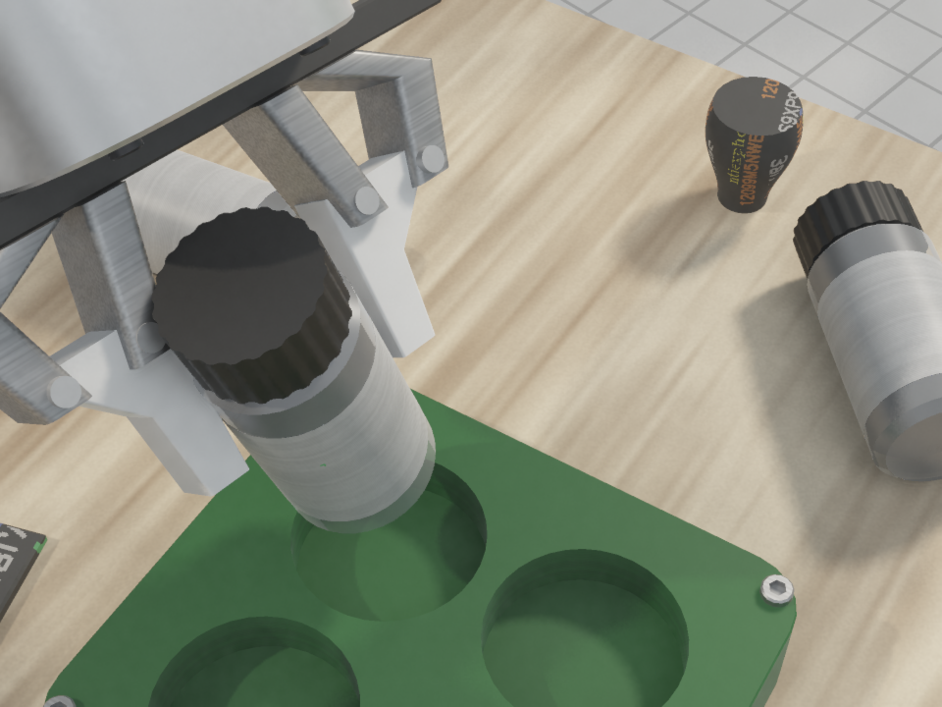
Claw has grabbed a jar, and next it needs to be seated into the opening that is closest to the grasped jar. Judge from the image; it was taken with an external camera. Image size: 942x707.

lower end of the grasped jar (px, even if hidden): (362, 464)
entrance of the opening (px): (388, 534)
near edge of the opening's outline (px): (399, 620)
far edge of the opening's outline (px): (378, 455)
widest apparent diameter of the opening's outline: 197 px
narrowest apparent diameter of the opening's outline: 165 px
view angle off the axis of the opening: 33°
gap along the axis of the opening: 16.3 mm
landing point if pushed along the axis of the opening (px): (368, 515)

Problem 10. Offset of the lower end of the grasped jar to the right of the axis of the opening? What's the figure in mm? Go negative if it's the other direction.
-3.2

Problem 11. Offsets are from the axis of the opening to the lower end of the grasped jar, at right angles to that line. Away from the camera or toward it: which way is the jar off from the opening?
away

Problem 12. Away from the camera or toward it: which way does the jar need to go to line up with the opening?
toward

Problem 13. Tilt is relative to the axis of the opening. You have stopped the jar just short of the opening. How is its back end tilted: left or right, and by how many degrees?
Left, 13°

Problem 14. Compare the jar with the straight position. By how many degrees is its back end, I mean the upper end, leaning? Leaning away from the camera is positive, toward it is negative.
-8°

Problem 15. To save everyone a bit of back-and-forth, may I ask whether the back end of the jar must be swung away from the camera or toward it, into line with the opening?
Away
